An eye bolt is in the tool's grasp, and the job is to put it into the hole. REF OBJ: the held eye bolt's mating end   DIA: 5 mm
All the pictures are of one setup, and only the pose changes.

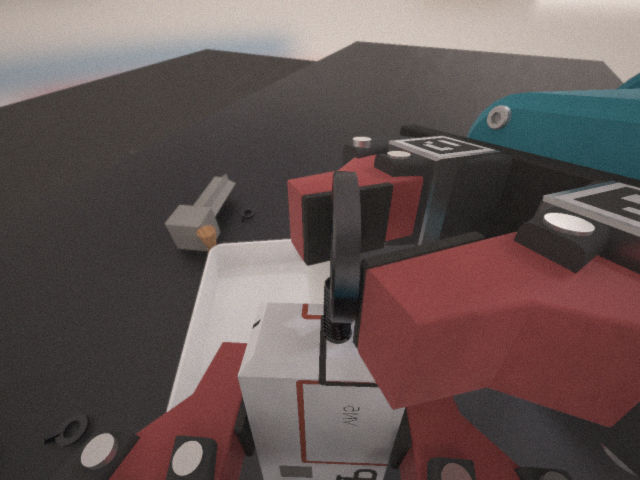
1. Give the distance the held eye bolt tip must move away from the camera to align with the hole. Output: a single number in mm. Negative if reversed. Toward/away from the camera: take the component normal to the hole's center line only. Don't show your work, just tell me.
0.0
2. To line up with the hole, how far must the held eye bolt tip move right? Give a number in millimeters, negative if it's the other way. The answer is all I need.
0.1
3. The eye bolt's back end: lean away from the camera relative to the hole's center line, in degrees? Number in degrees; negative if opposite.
0
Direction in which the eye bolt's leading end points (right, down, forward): [0.00, 0.85, 0.52]

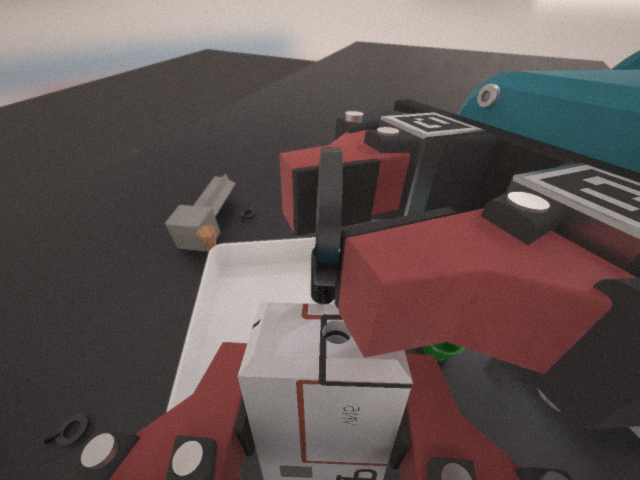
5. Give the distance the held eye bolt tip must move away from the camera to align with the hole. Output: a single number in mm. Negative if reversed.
-6.9
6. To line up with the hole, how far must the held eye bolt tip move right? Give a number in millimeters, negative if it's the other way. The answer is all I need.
2.9
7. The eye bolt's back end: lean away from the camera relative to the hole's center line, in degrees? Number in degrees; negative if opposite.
-5
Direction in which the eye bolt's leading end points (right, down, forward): [-0.03, 0.80, 0.60]

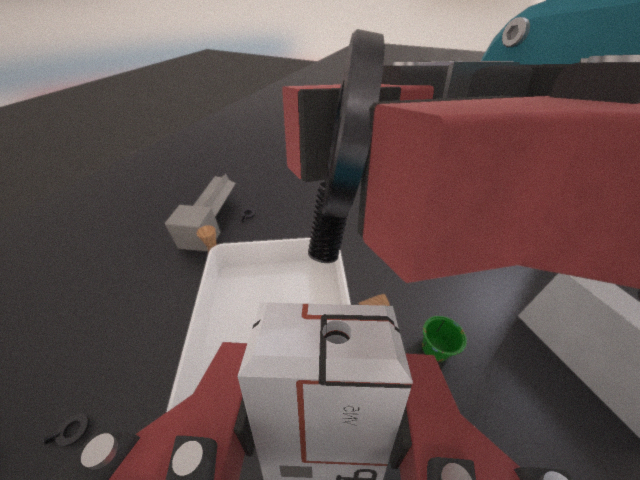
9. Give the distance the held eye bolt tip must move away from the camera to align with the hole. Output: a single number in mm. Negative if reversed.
-1.5
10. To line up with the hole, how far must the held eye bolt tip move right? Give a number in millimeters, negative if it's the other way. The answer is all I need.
2.8
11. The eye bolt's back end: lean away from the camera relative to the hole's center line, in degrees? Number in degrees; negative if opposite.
6
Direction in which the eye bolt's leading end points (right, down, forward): [-0.16, 0.89, 0.44]

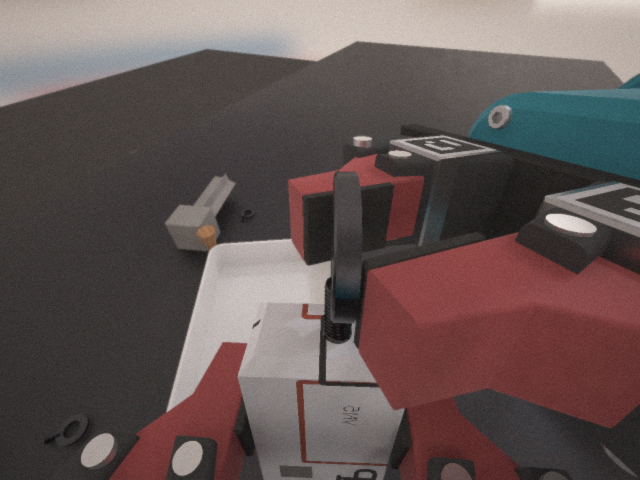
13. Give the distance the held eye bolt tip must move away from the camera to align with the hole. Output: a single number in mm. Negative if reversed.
0.0
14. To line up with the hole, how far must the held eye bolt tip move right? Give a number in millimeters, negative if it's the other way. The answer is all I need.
0.0
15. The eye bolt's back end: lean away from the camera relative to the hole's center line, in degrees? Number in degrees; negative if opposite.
0
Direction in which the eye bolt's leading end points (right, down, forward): [-0.01, 0.85, 0.53]

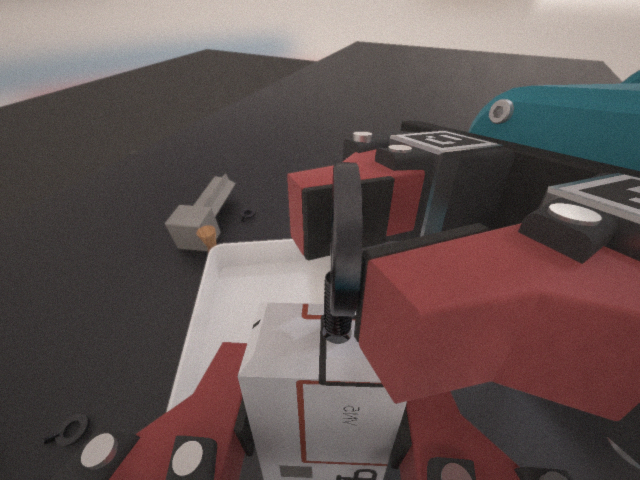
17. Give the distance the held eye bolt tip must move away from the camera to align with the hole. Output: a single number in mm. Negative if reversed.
0.0
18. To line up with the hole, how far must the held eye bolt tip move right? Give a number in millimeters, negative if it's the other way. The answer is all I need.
0.0
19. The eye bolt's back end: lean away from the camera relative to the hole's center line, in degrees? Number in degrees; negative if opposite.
0
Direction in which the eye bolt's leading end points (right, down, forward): [0.00, 0.85, 0.52]

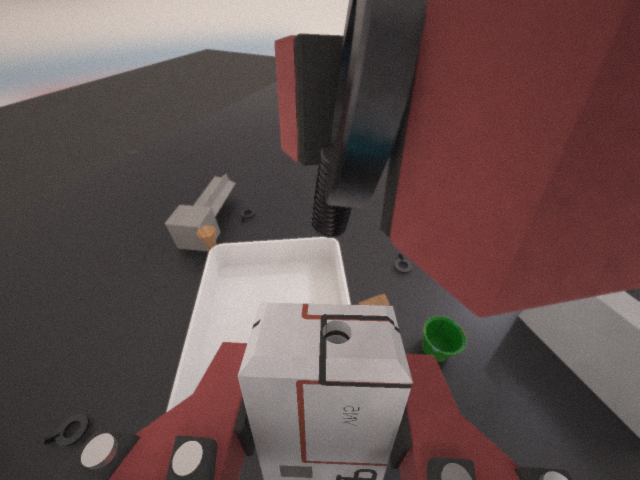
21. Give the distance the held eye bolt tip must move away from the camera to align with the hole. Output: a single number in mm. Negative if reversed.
1.0
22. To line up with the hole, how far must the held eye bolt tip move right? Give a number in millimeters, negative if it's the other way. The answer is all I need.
2.0
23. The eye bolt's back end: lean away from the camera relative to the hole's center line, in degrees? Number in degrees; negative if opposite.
-18
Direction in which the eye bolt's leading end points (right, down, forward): [-0.12, 0.63, 0.76]

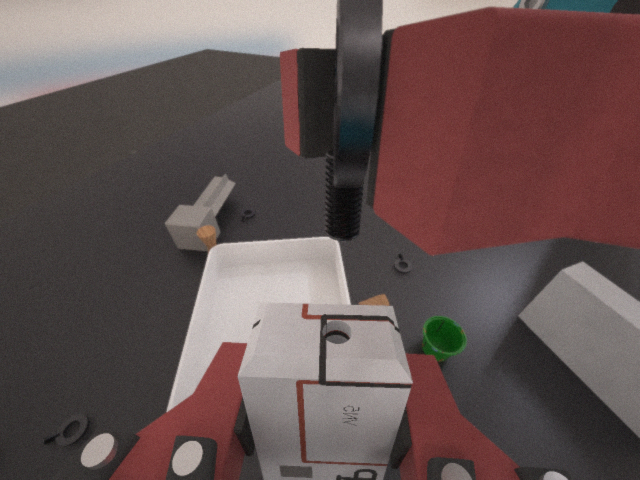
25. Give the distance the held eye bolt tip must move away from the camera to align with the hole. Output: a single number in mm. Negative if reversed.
0.0
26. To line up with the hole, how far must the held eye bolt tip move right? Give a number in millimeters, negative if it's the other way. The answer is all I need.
0.1
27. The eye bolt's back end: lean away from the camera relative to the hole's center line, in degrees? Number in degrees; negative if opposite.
0
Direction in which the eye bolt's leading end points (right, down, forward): [0.00, 0.86, 0.52]

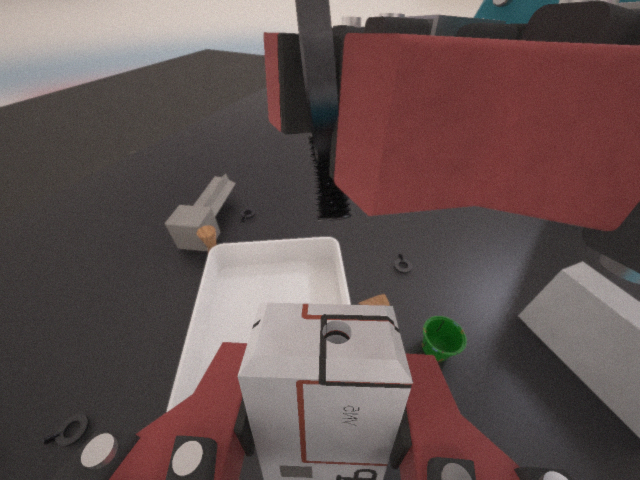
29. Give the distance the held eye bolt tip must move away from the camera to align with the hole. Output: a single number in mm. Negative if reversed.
-0.7
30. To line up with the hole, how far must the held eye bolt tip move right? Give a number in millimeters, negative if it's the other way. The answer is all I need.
1.3
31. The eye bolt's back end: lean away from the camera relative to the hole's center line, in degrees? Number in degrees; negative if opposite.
18
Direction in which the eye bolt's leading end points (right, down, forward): [0.11, 0.97, 0.22]
